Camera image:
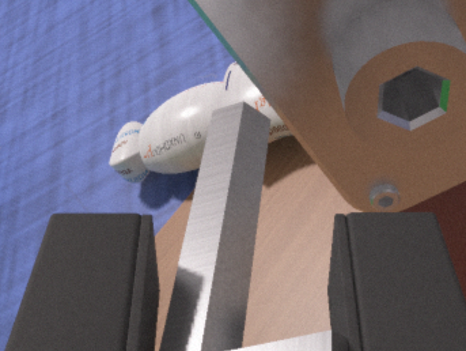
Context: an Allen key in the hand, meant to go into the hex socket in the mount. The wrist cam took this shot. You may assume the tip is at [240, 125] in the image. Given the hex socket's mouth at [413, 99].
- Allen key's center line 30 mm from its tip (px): [203, 340]
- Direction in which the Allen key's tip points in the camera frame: [0.10, -0.53, 0.84]
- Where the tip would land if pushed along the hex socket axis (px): [238, 101]
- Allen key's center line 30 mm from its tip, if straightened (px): [261, 350]
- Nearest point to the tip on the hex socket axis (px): [422, 122]
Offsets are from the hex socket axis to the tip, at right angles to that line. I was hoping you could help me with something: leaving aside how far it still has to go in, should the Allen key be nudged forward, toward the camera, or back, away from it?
back
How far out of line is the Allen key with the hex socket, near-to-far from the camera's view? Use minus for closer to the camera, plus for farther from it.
-5.5 mm
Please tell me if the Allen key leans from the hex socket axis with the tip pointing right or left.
Right
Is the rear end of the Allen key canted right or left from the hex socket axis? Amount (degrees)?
Left, 9°
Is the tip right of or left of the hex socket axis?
Left
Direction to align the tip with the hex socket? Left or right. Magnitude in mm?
Right, 20.3 mm
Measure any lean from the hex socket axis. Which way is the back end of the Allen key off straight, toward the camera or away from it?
Toward the camera, by 5°.
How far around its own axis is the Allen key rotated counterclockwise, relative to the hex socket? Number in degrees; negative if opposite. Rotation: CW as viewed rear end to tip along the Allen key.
-8
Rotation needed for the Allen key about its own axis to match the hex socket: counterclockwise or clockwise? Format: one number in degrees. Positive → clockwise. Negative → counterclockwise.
-8
